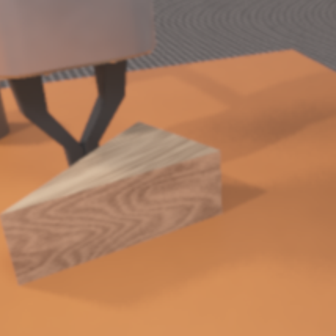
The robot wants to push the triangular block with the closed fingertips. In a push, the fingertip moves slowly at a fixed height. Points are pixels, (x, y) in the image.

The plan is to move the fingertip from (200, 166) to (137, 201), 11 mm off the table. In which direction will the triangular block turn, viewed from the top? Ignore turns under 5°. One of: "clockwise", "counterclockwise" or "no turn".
no turn
